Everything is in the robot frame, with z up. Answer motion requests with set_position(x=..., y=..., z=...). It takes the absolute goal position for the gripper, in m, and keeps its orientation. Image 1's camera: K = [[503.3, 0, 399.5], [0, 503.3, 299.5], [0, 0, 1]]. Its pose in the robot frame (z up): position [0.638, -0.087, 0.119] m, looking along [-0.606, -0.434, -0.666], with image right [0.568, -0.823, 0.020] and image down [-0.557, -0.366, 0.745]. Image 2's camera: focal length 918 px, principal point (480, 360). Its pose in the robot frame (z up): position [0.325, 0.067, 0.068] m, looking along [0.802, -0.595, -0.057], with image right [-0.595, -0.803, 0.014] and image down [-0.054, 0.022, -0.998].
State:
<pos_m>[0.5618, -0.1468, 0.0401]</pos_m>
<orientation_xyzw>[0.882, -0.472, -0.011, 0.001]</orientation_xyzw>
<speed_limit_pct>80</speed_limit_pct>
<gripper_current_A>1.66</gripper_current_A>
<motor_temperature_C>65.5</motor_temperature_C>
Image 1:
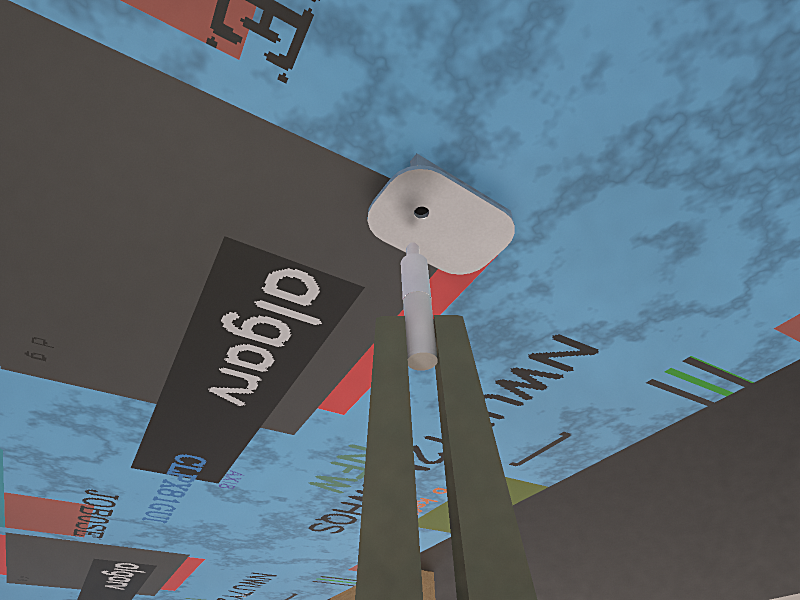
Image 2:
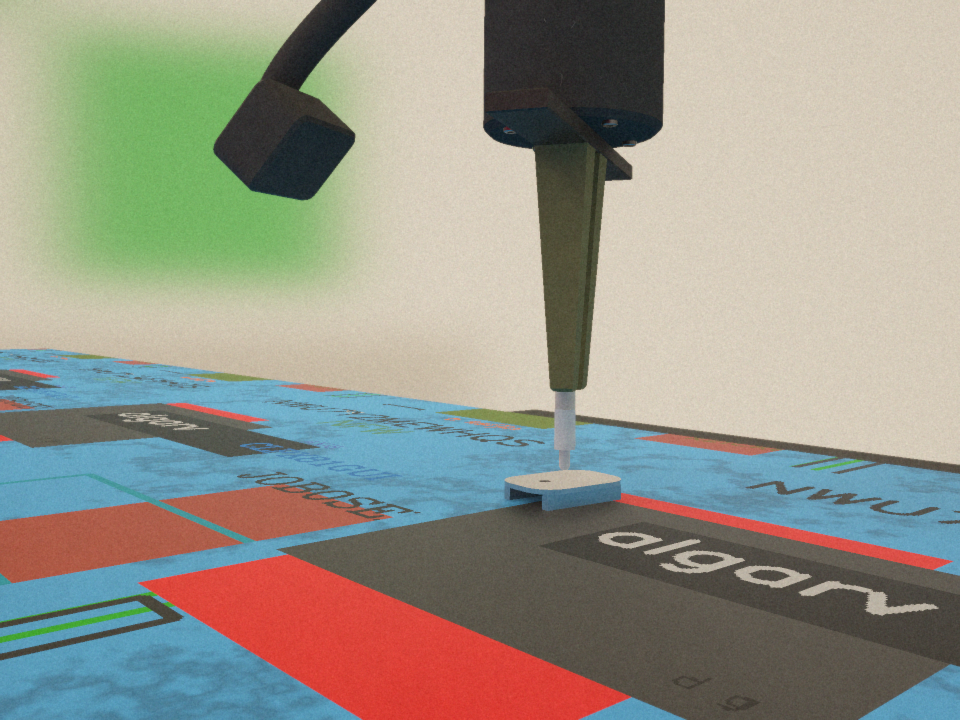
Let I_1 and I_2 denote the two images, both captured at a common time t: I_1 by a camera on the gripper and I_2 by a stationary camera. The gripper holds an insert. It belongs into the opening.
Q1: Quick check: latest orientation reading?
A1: [0.882, -0.472, -0.011, 0.001]
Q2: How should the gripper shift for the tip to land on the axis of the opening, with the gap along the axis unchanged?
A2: set_position(x=0.5695, y=-0.1446, z=0.0401)
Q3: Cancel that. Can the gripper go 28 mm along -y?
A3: set_position(x=0.5618, y=-0.1748, z=0.0401)
